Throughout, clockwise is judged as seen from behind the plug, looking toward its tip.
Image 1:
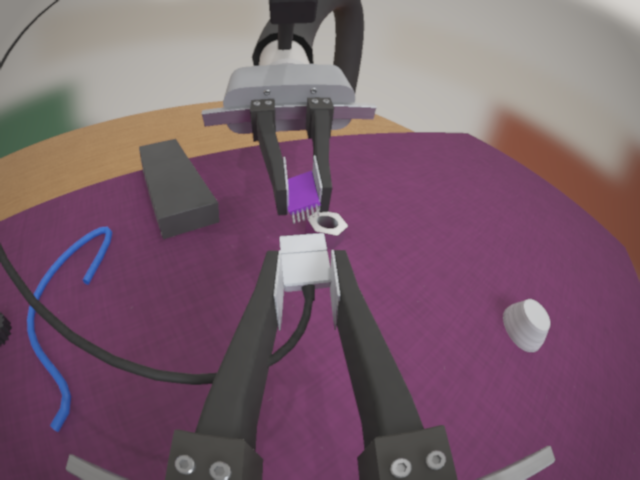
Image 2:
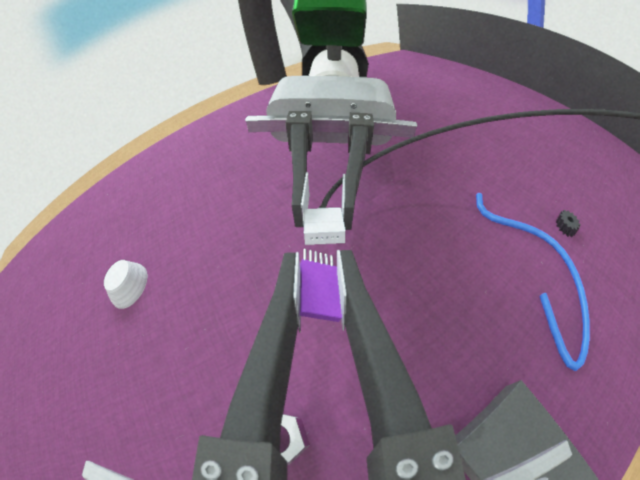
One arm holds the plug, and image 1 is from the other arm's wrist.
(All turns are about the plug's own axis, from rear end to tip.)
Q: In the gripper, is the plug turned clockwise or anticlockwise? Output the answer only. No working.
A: clockwise
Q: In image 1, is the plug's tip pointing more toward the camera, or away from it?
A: toward
